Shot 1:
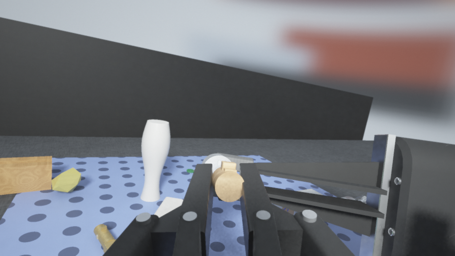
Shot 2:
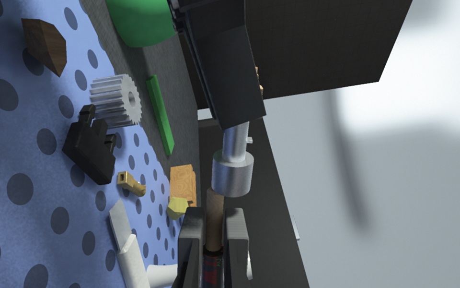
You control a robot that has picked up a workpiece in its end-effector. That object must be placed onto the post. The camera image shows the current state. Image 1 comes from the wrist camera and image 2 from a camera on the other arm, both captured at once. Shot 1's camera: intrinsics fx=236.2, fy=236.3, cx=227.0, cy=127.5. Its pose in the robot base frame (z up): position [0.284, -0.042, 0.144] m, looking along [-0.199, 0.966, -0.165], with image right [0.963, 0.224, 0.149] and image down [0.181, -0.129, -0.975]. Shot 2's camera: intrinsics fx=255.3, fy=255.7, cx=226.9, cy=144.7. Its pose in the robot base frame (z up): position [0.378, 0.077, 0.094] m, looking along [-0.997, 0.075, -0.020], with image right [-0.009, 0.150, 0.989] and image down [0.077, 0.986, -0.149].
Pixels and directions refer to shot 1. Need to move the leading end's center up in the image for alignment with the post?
no
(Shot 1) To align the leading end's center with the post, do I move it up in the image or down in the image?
down
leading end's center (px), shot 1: (215, 168)
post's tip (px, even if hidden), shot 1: (214, 179)
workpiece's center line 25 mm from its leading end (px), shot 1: (220, 174)
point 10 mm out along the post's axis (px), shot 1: (213, 182)
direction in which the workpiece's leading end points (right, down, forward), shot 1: [-0.16, 0.03, 0.99]
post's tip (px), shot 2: (215, 188)
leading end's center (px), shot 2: (230, 186)
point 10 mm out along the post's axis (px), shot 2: (216, 170)
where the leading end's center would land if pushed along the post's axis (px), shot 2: (230, 188)
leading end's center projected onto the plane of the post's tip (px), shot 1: (215, 167)
